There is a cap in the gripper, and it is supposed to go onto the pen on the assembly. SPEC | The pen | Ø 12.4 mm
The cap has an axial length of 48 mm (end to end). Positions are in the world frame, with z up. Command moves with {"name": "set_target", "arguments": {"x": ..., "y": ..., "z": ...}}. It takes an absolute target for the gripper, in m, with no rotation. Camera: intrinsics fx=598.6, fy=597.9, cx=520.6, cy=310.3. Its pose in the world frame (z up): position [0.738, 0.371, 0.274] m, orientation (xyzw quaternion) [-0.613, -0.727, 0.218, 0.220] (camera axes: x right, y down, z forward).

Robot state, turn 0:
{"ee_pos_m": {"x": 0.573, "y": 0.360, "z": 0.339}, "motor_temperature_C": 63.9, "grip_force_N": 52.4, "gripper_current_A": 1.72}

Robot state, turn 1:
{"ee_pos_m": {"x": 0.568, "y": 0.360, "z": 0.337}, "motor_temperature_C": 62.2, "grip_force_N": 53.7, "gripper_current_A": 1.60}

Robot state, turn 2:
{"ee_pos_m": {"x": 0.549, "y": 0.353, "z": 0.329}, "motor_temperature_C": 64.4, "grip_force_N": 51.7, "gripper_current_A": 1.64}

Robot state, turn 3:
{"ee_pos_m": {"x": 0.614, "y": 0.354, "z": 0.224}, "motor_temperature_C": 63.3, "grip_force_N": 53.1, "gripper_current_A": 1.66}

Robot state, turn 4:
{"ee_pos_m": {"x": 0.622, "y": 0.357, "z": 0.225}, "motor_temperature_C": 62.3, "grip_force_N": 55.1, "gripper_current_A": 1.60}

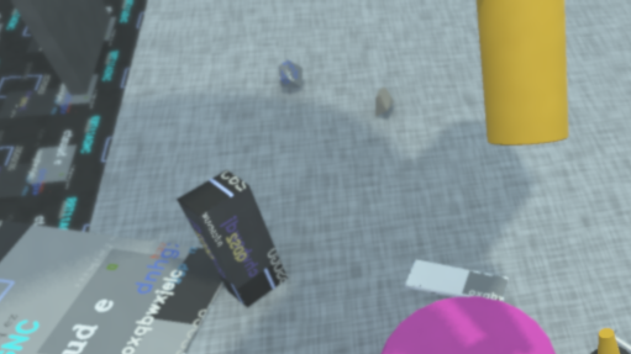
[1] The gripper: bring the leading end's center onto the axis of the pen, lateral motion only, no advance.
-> {"name": "set_target", "arguments": {"x": 0.625, "y": 0.368, "z": 0.229}}
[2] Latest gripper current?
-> 1.60 A
